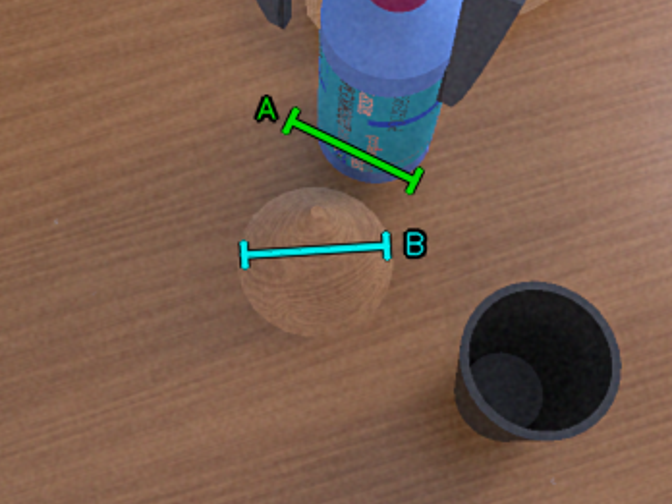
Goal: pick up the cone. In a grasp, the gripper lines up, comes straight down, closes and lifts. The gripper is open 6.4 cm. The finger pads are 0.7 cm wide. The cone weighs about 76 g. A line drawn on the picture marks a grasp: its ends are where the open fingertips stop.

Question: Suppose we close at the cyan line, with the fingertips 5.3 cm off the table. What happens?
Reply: It slips out of the fingers as they lift.
